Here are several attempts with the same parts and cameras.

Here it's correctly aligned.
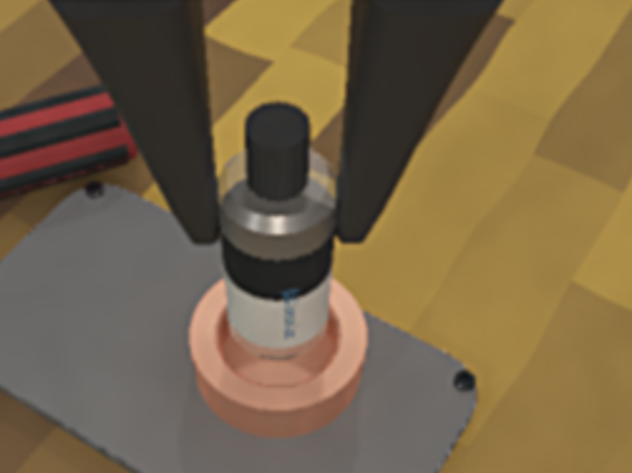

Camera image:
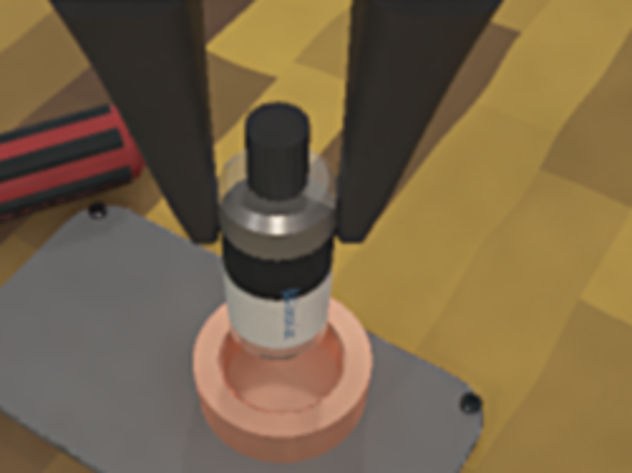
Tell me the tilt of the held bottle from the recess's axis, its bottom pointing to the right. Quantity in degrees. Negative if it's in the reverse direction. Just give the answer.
-1
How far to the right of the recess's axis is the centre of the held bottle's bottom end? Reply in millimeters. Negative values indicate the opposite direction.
-0.7
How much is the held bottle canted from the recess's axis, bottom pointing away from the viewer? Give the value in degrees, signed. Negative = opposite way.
0
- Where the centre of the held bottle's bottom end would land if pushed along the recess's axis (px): [278, 336]

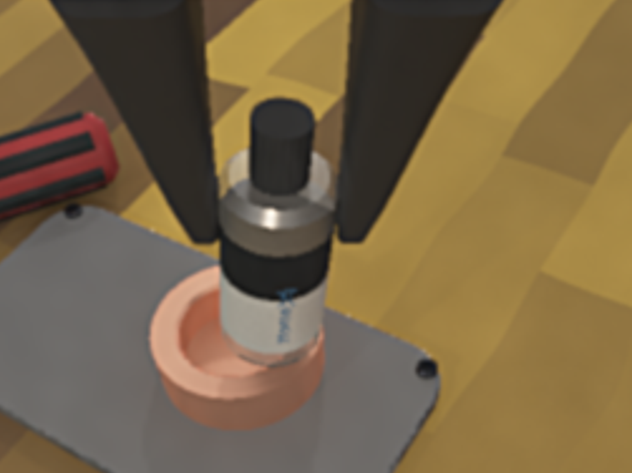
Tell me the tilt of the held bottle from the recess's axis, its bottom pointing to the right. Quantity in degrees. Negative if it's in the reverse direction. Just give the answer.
-7
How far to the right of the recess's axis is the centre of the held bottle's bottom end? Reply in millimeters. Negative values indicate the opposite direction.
7.5
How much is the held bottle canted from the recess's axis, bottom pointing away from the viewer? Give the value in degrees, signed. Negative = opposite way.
1
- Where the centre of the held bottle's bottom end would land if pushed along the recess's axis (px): [272, 345]

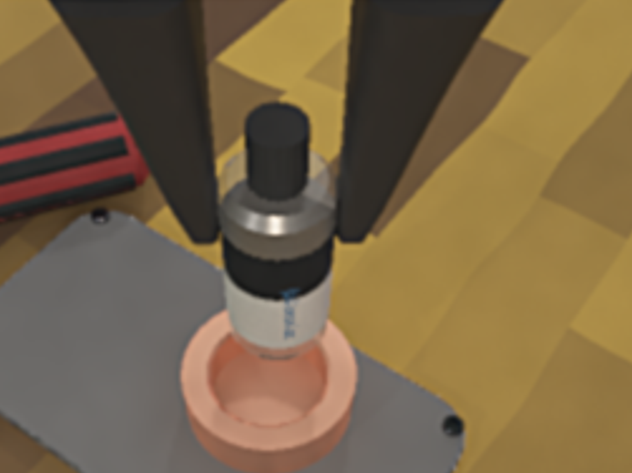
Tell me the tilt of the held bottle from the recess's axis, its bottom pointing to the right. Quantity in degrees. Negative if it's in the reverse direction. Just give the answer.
0
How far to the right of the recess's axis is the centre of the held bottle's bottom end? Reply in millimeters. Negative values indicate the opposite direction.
2.3
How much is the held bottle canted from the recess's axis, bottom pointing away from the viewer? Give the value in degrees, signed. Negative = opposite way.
0
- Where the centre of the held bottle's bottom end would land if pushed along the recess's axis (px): [278, 347]

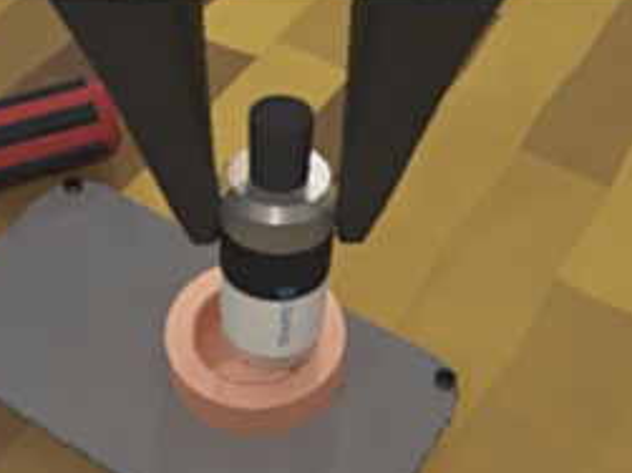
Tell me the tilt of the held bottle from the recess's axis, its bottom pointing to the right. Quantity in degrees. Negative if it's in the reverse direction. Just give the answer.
-2
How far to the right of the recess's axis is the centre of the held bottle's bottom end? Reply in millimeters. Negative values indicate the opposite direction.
3.6
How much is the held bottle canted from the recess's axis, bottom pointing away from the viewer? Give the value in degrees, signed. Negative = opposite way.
-7
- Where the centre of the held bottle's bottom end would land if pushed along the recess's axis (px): [271, 340]

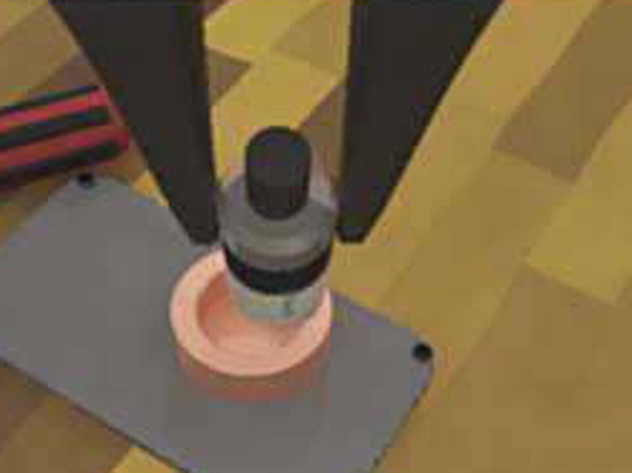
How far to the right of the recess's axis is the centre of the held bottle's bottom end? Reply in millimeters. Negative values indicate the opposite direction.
6.3
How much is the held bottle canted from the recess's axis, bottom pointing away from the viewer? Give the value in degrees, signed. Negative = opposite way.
16
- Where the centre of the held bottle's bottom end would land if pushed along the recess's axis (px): [277, 331]

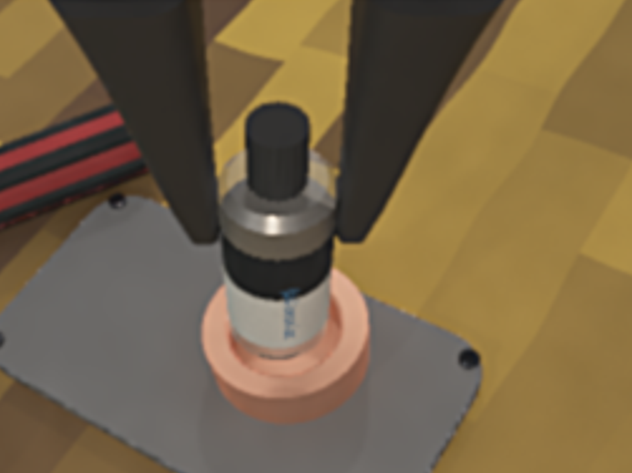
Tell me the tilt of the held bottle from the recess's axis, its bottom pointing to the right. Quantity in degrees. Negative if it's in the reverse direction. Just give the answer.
-7
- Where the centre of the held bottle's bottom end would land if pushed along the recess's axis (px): [284, 352]
